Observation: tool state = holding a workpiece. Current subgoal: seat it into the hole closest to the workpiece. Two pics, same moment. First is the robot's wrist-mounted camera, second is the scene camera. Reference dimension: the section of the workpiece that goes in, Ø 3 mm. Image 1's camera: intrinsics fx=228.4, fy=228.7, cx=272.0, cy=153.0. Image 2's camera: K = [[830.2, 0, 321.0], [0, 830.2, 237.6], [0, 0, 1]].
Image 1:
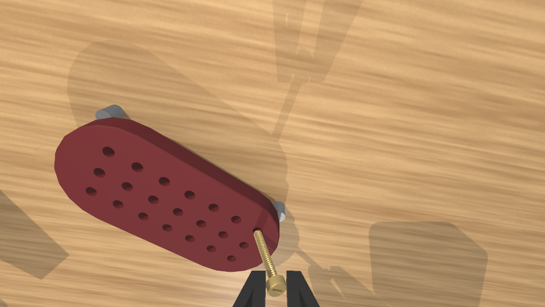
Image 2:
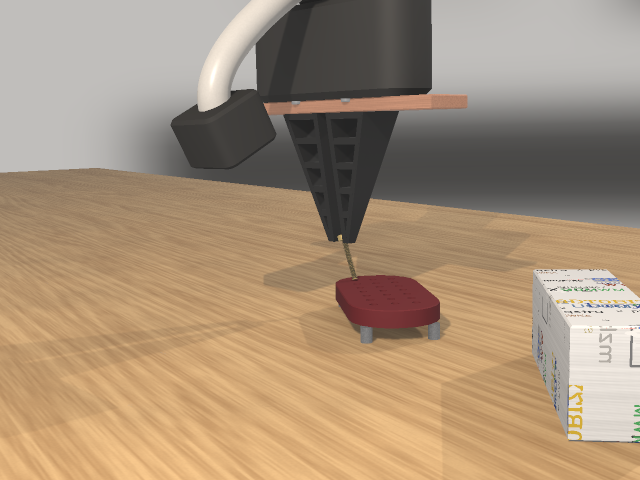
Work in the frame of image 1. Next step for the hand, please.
Swing the workpiece's back end 18.5 degrees to the left and 3.5 degrees further from the camera, pivoting on its tip. Then slide it straight in.
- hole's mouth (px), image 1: [257, 231]
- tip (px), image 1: [257, 233]
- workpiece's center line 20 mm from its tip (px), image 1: [274, 282]
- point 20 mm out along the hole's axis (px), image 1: [252, 283]
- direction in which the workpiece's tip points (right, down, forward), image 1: [-0.31, -0.40, 0.86]
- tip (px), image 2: [354, 279]
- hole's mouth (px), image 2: [354, 280]
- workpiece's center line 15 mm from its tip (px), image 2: [346, 249]
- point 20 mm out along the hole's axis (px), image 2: [353, 239]
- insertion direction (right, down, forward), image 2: [0.02, 0.99, 0.14]
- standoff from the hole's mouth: 1 mm
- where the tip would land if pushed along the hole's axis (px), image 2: [354, 280]
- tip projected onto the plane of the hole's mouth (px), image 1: [257, 231]
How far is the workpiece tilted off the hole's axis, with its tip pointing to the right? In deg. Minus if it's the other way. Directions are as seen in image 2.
14.1
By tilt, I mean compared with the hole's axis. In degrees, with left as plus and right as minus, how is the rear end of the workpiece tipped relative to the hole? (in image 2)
+14.1°
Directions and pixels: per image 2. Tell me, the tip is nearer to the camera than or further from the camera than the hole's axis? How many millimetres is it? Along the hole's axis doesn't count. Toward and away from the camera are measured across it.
0 mm
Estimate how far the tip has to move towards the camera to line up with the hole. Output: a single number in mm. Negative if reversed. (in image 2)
0
